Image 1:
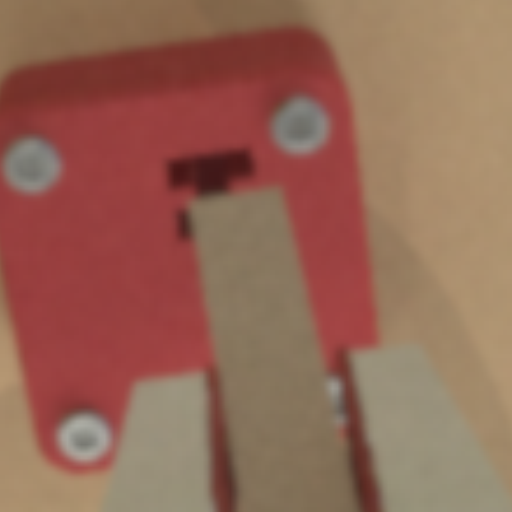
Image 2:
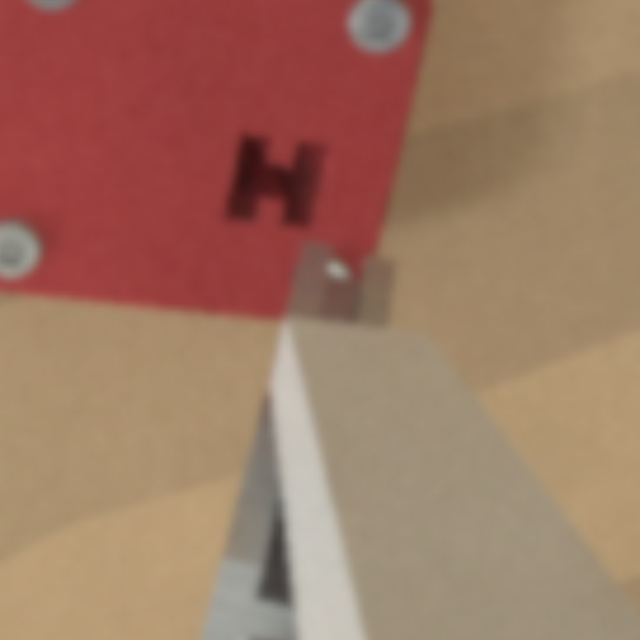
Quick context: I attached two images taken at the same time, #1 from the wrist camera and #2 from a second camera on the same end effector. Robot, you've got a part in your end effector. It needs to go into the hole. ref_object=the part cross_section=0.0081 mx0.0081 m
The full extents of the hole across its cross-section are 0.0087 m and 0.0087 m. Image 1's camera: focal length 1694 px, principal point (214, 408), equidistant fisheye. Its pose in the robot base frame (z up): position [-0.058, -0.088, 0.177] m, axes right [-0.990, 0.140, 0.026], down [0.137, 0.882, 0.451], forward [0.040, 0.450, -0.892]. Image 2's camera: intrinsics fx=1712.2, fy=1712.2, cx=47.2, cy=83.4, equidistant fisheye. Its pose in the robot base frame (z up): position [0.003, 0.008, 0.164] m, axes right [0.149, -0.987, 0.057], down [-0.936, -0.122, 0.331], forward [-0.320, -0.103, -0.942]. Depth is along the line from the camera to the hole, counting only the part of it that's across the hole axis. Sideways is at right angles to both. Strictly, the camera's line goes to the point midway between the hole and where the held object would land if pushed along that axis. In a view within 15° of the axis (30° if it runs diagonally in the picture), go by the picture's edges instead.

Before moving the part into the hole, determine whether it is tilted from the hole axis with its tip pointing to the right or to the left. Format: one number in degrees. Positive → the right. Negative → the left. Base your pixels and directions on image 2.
15.4
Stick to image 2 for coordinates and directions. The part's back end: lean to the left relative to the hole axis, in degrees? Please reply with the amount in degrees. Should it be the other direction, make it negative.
15.4
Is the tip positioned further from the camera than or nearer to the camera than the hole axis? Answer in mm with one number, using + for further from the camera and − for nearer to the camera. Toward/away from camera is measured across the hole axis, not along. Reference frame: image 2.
3.4
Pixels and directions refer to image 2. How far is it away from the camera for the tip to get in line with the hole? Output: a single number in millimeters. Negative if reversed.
-3.4
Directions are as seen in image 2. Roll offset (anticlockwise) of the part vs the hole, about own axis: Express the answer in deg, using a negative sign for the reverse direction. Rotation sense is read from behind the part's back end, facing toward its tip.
0.0
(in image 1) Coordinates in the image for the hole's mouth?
(213, 194)
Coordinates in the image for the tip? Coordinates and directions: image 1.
(239, 230)
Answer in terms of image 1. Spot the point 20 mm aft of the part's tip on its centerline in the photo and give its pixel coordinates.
(270, 380)
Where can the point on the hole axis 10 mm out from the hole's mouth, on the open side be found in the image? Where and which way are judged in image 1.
(216, 230)
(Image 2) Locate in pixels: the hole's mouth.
(277, 182)
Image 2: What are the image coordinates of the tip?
(340, 291)
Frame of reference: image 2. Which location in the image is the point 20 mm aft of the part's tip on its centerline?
(317, 407)
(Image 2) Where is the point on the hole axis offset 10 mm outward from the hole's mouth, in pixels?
(297, 226)
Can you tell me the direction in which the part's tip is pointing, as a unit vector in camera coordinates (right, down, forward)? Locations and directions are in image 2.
[0.24, -0.33, 0.91]
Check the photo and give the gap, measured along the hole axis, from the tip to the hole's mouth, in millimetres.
18.1 mm
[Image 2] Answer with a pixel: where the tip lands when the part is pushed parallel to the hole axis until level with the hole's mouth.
(300, 208)
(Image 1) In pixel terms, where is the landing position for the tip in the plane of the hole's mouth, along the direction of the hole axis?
(232, 165)
